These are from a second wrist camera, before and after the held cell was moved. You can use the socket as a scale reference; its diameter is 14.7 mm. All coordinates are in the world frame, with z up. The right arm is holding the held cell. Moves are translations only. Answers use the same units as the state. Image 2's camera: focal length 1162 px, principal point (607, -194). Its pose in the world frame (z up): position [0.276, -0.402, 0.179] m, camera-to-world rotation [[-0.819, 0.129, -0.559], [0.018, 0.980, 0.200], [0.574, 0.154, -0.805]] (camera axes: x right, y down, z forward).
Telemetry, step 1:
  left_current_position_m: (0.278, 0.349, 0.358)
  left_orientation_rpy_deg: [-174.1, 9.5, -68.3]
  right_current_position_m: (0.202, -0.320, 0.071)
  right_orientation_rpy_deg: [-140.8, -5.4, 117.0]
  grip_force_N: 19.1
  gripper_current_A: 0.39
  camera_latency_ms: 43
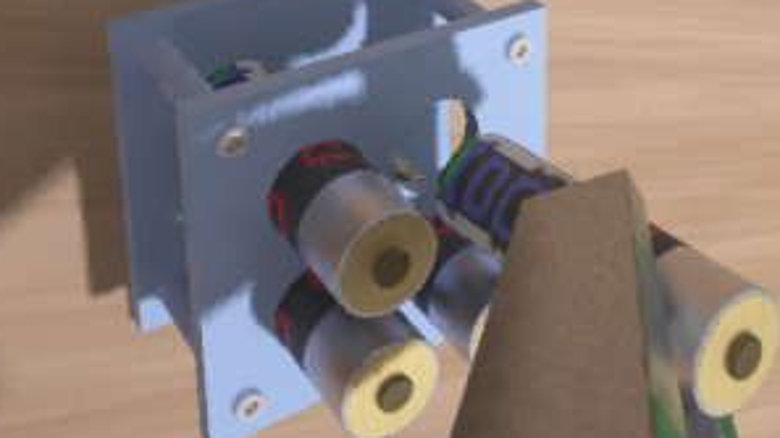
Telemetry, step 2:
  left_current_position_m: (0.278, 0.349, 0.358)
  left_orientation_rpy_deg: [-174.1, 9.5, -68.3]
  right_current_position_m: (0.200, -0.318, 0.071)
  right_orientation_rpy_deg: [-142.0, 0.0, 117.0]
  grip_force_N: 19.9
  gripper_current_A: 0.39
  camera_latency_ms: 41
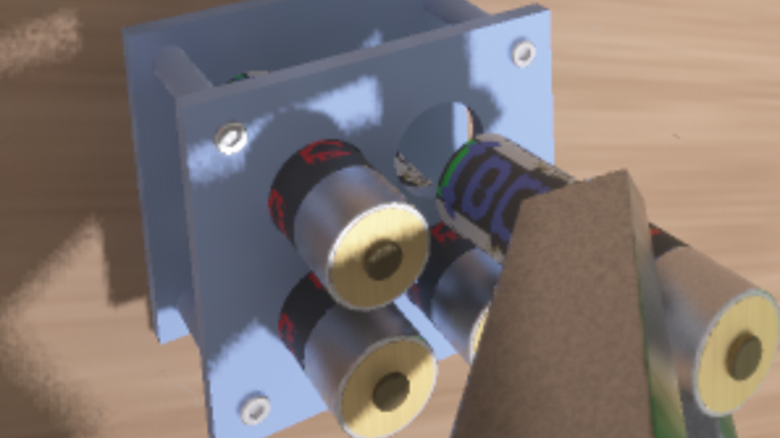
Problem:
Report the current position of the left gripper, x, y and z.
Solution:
(0.278, 0.349, 0.358)
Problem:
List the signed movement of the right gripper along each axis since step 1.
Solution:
(-0.002, 0.002, 0.000)
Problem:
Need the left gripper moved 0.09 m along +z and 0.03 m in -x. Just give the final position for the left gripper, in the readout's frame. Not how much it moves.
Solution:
(0.248, 0.349, 0.448)
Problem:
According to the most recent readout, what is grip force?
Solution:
19.9 N
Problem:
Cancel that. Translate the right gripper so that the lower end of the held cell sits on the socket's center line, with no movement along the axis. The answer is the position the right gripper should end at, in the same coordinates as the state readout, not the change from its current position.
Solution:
(0.200, -0.318, 0.071)
